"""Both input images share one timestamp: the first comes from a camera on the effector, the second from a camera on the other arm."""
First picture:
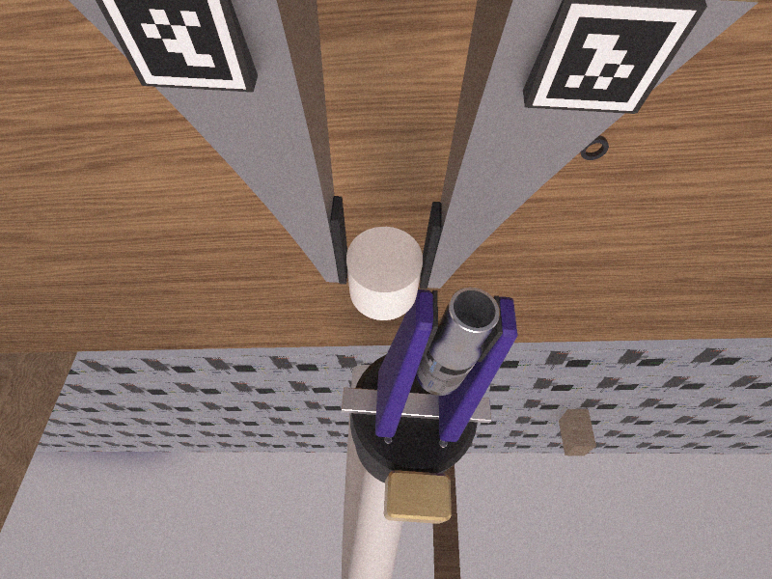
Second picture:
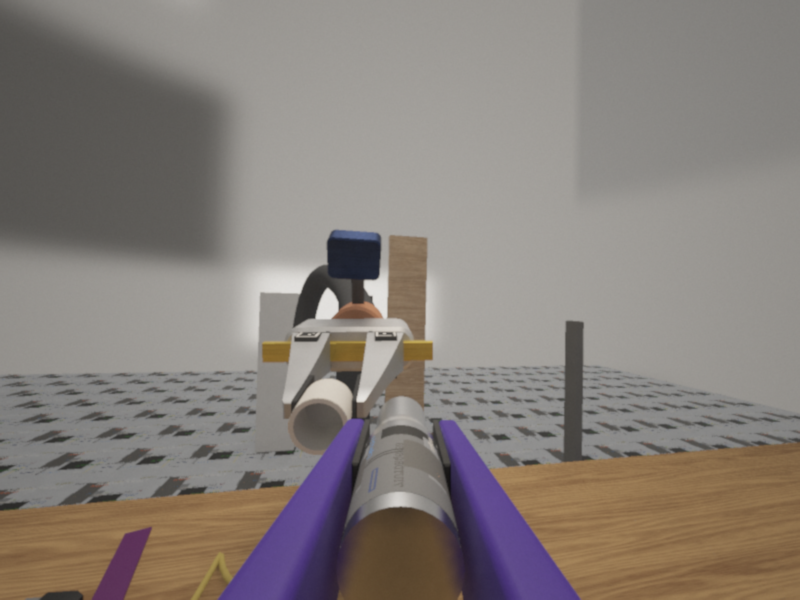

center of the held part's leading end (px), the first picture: (383, 289)
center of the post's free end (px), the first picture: (474, 308)
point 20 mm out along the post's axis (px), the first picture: (490, 279)
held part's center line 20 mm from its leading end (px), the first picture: (384, 262)
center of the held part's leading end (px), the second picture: (318, 427)
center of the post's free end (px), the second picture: (401, 419)
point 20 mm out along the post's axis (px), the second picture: (401, 402)
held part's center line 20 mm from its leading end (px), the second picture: (327, 405)
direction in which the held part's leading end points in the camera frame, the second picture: [0.06, 0.08, -0.99]
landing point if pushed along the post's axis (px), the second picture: (317, 428)
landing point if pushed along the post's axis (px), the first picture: (383, 291)
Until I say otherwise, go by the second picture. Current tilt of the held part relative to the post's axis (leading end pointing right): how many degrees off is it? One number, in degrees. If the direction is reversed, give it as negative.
+5.2
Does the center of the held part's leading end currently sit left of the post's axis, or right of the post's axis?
left
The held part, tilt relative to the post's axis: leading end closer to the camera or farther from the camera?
farther
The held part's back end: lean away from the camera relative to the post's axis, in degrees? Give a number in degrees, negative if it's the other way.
-3.0
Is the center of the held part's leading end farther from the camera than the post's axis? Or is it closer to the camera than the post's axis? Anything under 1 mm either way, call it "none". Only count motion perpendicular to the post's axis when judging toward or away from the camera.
farther
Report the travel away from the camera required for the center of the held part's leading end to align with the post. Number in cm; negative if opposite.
-1.44
